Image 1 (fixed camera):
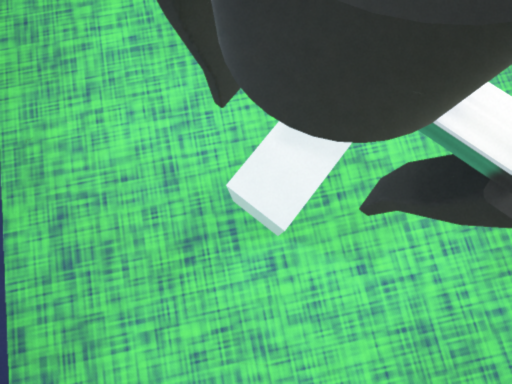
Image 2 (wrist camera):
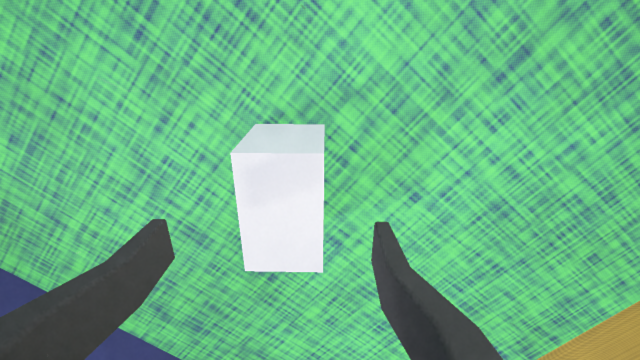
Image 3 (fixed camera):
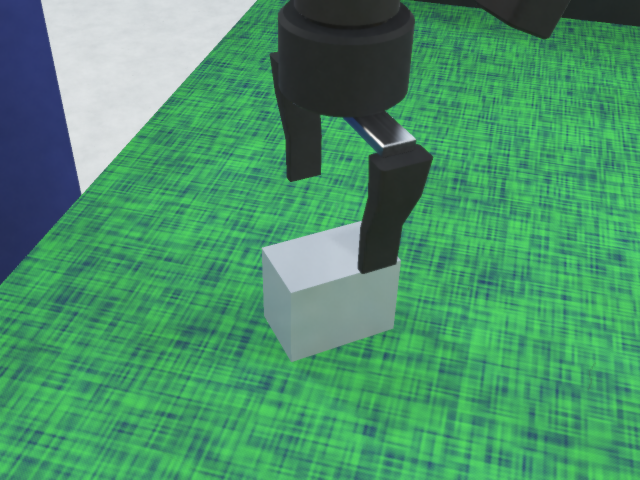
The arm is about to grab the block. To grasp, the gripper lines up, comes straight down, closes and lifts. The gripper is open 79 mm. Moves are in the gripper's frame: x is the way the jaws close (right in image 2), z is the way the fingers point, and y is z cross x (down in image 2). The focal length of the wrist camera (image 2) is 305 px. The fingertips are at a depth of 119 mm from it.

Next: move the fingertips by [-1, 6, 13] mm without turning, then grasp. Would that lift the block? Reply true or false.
false

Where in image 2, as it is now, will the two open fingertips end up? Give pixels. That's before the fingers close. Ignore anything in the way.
[185, 233] and [364, 236]

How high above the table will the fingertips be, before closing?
60 mm

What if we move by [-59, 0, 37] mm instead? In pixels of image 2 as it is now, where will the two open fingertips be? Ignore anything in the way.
[88, 195] and [244, 197]

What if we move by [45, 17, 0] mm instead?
[286, 274] and [479, 277]

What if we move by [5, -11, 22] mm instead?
[200, 190] and [378, 192]

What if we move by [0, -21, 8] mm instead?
[169, 181] and [373, 184]

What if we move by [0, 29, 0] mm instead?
[184, 295] and [367, 298]

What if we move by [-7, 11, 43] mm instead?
[199, 209] and [346, 211]

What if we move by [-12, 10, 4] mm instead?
[150, 254] and [339, 257]

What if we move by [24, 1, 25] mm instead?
[246, 210] and [416, 212]
